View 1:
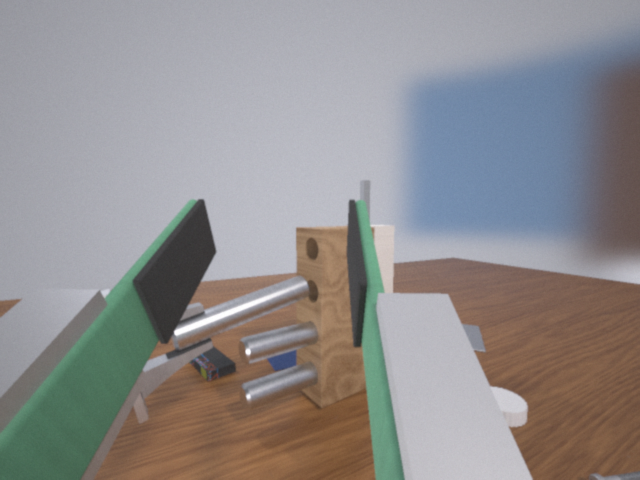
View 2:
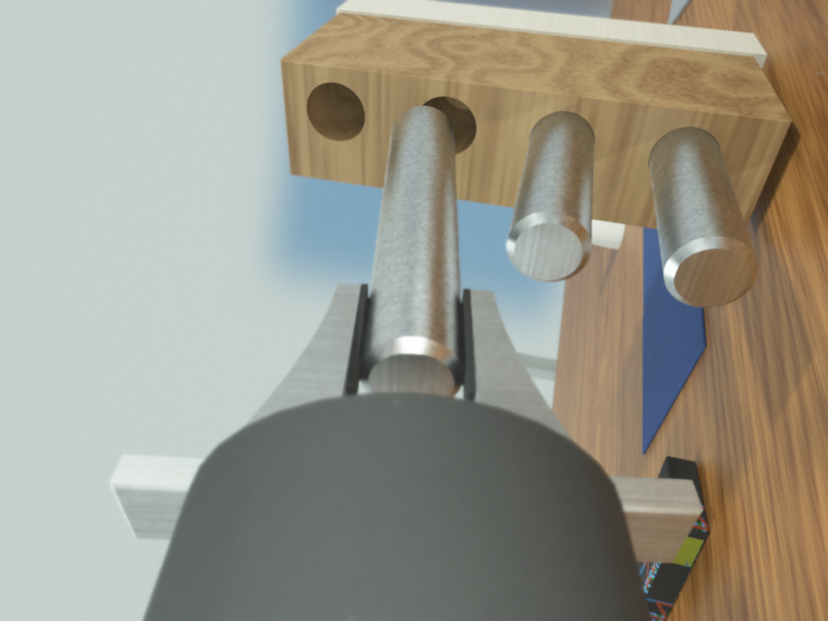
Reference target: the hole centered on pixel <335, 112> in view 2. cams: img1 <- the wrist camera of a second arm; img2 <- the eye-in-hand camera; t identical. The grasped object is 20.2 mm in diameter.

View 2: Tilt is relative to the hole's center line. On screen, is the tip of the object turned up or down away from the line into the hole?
up

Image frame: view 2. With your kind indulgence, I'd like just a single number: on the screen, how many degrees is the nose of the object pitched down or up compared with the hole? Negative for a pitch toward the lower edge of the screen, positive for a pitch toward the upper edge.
+2°

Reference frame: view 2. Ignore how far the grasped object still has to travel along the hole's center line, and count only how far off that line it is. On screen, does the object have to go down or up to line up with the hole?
Up

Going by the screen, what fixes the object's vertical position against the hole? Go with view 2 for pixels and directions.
Bring it higher

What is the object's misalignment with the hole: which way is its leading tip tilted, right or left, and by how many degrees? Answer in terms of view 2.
Left, 11 degrees

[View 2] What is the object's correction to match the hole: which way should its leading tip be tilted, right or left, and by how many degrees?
Right, 11 degrees
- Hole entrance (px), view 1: (311, 249)
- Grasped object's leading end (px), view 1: (304, 286)
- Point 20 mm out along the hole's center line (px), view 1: (292, 250)
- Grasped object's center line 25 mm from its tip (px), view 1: (279, 295)
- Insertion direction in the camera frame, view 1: [0.80, -0.05, 0.59]
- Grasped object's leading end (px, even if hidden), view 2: (422, 133)
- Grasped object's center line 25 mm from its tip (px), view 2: (420, 171)
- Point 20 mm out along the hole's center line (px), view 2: (315, 136)
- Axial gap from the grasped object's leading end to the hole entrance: 7.8 mm
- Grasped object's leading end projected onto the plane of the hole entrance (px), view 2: (427, 124)
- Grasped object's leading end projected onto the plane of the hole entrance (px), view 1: (311, 284)

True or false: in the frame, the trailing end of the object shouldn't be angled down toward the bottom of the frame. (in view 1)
True

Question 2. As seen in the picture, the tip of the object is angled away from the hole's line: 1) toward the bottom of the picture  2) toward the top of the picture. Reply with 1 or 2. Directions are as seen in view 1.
2
